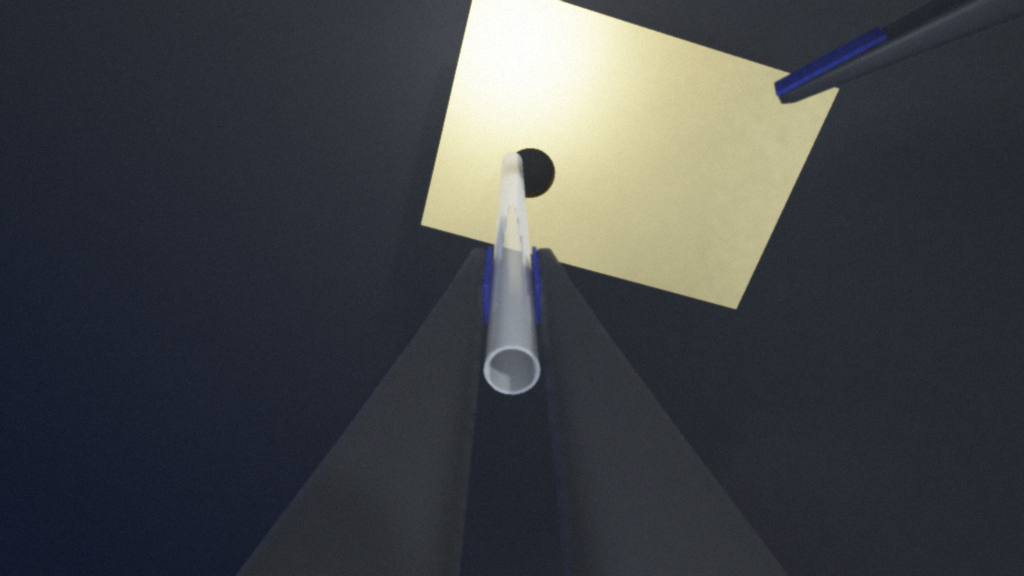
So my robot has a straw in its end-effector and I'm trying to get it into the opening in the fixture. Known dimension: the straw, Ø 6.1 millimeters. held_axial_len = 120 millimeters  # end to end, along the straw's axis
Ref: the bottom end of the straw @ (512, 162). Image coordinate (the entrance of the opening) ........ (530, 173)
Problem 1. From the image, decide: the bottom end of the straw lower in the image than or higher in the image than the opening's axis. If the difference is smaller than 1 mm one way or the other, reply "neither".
Higher
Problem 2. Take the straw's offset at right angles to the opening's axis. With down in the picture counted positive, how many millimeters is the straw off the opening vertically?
-3 mm
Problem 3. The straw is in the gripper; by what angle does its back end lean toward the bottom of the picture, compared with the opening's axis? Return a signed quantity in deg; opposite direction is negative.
0
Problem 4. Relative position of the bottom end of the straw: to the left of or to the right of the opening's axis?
Left
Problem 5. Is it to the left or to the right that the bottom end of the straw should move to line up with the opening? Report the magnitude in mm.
5 mm right
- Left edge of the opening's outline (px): (504, 173)
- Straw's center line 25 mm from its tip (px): (512, 180)
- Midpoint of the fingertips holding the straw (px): (511, 263)
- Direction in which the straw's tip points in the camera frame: [0.00, -0.38, 0.92]
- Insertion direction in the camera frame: [0.01, -0.38, 0.92]
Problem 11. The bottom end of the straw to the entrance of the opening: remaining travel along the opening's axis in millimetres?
Unclear from nearly end-on: probably 0 to 7 mm. A look from the side would settle it.
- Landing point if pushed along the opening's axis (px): (512, 161)
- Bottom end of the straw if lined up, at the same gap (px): (530, 174)
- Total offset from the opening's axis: 6 mm
